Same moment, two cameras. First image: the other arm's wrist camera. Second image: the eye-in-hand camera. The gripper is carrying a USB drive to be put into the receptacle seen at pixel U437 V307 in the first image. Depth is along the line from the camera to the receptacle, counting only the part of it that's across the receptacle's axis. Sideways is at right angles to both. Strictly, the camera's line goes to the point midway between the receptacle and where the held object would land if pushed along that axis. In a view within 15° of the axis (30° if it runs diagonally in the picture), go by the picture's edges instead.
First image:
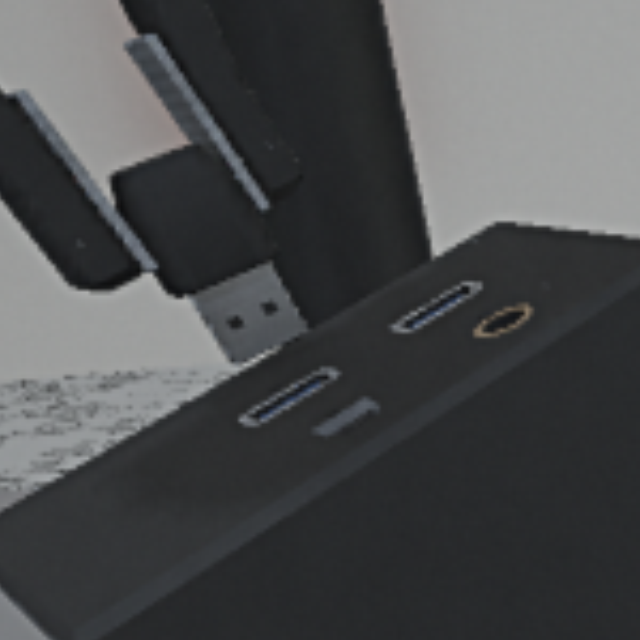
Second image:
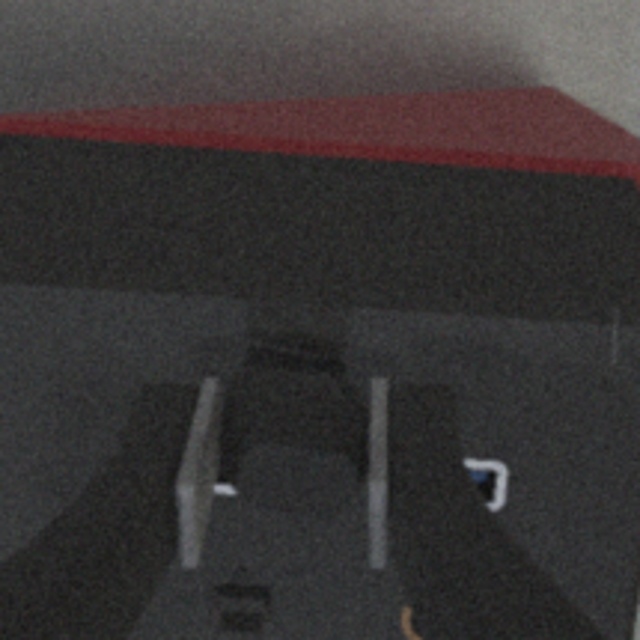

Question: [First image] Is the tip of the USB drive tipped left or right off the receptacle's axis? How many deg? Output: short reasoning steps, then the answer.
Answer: Tip at [270, 347]
20 mm back along its center line: [193, 223]
If it were straight, that would be at [186, 228]
The difference has a component of 8.1 px right
At about 7.36 px/mm, that's 8.1 / 7.36 = 1.1 mm
Its rear end leans asin(1.1 / 20) = 3° that way, so its tip points left
=> 3° left
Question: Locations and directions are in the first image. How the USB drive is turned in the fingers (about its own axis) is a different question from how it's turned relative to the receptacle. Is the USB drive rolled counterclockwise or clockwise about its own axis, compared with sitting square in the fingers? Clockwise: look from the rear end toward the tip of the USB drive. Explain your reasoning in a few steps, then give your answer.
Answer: Across its tip, its midline runs from [232, 364] to [307, 330]
Square in the fingers, that would run from [234, 365] to [305, 329]
So it's rolled about 12° clockwise
=> Clockwise
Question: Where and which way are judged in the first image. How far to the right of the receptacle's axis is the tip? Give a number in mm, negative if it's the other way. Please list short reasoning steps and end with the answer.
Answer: Tip at [270, 347], receptacle at [437, 307]
Gap along the axis ≈ 2.8 mm
Pushed straight in, it lands at [281, 363]
Its miss has a component of 162.3 px left
Scale that way ≈ 6.75 px/mm
Offset = 162.3 / 6.75 = 24.0 mm
=> -24.0
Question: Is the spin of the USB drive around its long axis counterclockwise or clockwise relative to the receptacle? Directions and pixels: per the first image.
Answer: Clockwise
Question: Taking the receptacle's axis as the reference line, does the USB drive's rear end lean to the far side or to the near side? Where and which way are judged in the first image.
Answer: Far side
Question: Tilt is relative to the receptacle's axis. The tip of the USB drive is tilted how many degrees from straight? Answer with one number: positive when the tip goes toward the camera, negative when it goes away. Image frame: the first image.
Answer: +3°
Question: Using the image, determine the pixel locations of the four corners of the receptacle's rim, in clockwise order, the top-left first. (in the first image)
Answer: [396, 326], [463, 286], [477, 288], [410, 329]
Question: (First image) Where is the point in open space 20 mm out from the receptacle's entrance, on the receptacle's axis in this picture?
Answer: [364, 186]
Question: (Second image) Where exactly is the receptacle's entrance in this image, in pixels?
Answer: [448, 483]
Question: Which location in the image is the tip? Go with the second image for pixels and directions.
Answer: [293, 369]
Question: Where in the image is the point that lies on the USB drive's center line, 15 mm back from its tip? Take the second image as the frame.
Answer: [295, 422]
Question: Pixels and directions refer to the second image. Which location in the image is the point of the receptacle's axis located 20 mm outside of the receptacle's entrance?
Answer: [453, 567]
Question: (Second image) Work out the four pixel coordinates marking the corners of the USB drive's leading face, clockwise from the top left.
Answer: [247, 344], [345, 361], [338, 394], [241, 378]
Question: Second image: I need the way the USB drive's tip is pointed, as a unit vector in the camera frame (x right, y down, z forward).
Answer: [-0.07, -0.40, 0.91]
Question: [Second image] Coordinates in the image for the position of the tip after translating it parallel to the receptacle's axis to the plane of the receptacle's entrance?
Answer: [294, 359]
